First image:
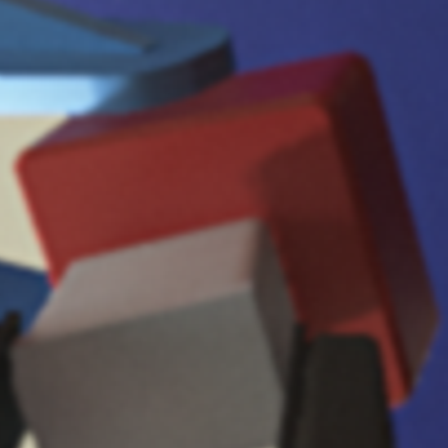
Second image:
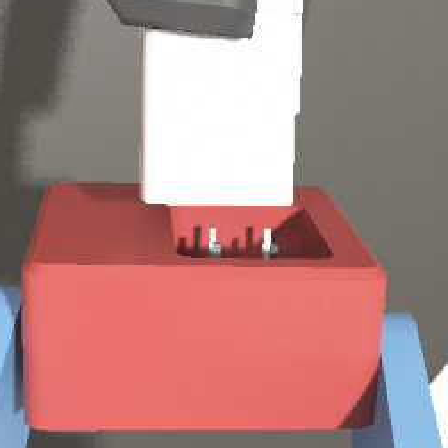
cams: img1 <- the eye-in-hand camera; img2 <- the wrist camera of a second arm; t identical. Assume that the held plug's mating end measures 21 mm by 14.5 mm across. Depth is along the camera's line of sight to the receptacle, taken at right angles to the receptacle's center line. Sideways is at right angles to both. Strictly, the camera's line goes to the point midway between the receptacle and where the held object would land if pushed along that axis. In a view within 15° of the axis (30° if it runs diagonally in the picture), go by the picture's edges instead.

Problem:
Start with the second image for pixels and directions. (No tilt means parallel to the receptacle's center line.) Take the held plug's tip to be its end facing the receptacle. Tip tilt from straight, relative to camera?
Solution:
12° toward the camera.
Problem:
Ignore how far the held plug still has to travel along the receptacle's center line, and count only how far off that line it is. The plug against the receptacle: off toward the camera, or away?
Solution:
away
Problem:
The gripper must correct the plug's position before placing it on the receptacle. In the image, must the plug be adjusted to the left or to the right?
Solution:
To the right
